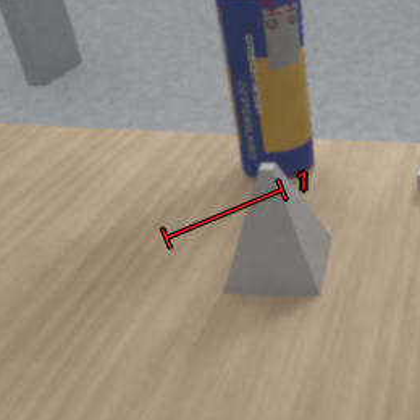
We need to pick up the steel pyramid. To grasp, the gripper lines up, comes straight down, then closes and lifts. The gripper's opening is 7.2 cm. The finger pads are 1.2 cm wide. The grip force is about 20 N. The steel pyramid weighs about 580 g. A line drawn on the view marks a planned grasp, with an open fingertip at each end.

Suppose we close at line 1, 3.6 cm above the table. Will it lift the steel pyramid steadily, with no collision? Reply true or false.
false
